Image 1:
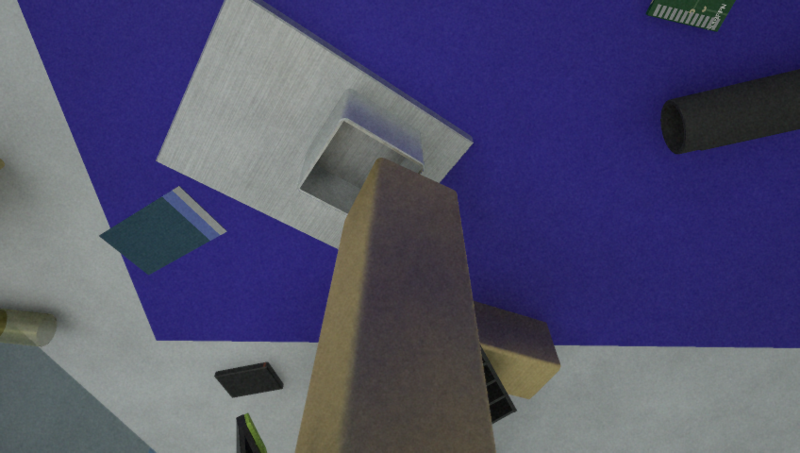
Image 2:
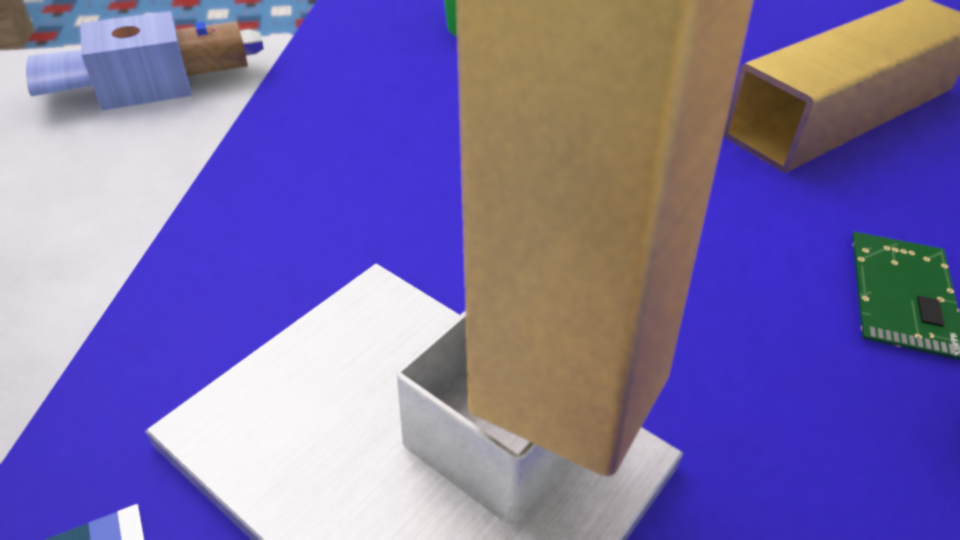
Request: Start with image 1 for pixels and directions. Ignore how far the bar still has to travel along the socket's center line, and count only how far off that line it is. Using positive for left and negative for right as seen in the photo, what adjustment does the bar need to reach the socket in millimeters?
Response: +13.8 mm
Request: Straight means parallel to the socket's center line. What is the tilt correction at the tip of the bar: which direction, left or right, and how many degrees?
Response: Left, 2°
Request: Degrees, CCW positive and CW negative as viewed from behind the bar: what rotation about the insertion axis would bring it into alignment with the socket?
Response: -8°
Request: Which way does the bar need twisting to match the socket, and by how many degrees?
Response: Clockwise, 8°
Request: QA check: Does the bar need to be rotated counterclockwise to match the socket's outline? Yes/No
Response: No
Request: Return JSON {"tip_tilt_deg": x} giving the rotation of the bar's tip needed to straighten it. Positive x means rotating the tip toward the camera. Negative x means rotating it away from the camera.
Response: {"tip_tilt_deg": 4}
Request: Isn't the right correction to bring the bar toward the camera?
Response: Yes
